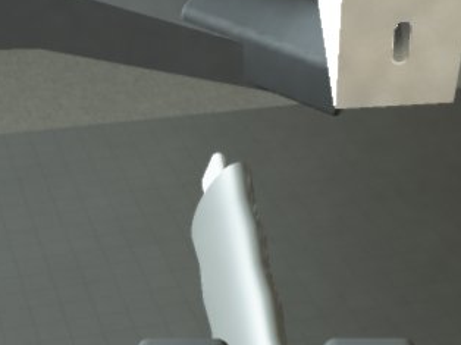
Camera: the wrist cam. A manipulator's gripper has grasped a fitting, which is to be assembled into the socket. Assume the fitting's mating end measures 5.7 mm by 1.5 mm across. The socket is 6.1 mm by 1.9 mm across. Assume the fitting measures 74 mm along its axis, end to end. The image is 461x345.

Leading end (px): (213, 168)
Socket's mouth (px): (401, 43)
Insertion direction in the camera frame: [-0.07, -0.85, 0.53]
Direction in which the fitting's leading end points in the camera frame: [-0.17, -0.84, 0.52]
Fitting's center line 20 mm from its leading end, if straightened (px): (220, 294)
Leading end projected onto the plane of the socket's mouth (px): (208, 100)
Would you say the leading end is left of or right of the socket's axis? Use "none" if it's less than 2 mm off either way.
Left
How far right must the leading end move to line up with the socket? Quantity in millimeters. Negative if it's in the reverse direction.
25.4
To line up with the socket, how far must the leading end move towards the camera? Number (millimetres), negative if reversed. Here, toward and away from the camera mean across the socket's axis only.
4.3
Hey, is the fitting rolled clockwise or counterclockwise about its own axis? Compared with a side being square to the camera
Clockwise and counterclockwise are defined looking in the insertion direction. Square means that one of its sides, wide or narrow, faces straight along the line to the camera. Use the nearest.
Clockwise
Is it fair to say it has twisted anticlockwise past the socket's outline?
No
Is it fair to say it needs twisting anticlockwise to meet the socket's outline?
Yes
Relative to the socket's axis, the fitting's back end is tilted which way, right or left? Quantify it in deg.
Right, 5.8°
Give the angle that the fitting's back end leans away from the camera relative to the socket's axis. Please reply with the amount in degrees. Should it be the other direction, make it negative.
1.2
